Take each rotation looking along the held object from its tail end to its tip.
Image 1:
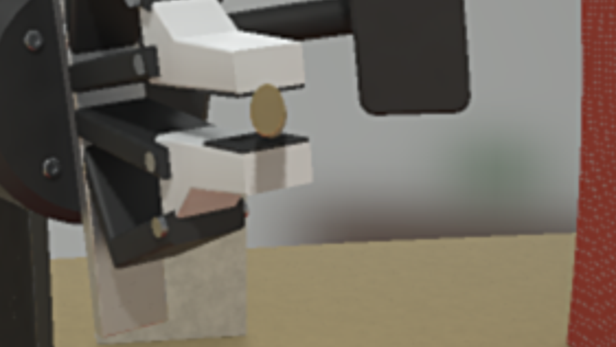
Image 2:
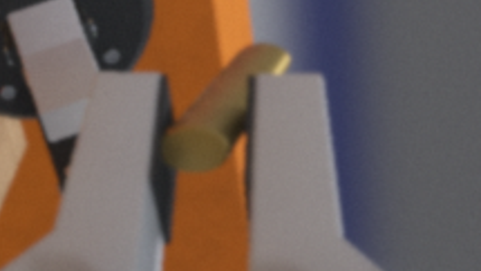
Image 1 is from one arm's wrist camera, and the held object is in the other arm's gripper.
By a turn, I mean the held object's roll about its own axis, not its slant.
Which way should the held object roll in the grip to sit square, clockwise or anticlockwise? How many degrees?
Clockwise, 8°
